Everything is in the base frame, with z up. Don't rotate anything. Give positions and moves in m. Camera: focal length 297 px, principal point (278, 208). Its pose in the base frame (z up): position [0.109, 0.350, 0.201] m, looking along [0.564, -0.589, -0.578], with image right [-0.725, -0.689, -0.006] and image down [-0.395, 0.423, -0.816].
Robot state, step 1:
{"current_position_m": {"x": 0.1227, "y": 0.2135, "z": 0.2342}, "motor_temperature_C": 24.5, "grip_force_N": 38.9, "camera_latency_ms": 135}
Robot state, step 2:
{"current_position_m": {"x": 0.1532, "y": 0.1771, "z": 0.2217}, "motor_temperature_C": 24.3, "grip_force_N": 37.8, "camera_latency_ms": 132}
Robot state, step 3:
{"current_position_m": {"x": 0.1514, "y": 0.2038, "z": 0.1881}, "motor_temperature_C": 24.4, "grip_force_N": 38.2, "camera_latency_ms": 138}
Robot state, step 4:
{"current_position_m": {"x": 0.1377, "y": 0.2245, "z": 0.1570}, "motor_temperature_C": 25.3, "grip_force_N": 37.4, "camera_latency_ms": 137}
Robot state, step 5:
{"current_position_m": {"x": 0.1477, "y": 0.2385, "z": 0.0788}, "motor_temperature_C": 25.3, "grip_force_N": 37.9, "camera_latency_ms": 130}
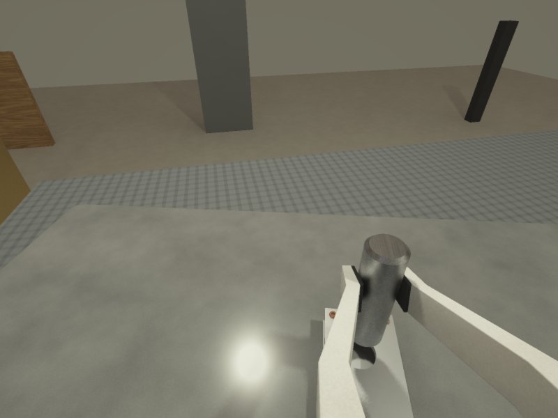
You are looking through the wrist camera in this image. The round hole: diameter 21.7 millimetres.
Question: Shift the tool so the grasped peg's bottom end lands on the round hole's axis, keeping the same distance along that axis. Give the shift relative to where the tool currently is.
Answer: {"x": 0.0000, "y": 0.0000, "z": 0.0000}

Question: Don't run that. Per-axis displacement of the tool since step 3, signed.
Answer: {"x": -0.0037, "y": 0.0347, "z": -0.1093}

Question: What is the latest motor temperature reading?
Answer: 25.3 C
